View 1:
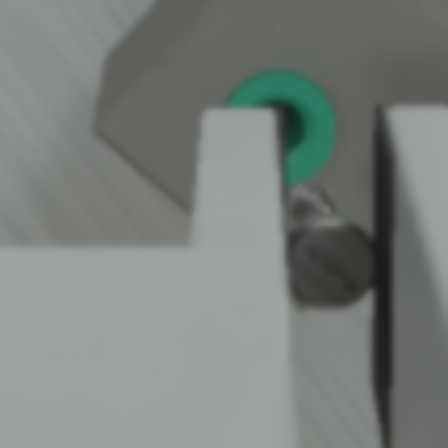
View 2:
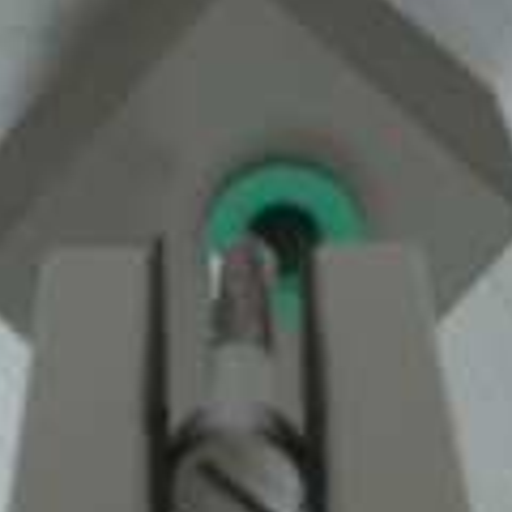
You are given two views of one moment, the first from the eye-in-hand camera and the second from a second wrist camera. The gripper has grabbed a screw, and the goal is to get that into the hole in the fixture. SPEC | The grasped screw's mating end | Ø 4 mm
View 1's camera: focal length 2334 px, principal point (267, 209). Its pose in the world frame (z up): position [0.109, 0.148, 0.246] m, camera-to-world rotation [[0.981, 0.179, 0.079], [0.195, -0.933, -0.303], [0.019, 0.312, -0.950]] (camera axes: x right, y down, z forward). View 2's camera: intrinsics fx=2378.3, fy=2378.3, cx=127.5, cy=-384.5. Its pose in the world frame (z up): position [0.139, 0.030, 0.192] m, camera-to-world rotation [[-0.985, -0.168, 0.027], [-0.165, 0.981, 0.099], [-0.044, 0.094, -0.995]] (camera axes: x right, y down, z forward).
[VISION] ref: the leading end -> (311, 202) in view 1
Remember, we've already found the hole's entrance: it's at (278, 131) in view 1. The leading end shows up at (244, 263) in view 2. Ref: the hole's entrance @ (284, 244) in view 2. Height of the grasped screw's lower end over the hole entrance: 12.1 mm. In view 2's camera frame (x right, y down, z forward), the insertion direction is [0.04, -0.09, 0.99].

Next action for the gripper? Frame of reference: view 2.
Swing the screw's tail end 6 deg to the near side, pivoting on its leading end. Move the screw 2.7 mm right and 3.2 mm to the far side. Then guide it straight in.

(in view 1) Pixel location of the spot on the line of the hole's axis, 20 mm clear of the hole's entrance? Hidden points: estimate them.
(283, 195)

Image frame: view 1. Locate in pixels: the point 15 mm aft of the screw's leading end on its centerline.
(322, 237)

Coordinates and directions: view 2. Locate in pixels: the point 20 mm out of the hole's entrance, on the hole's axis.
(291, 361)

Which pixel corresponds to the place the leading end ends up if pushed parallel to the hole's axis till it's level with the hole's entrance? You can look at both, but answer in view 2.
(243, 199)

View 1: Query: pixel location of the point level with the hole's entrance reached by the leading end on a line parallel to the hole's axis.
(306, 163)
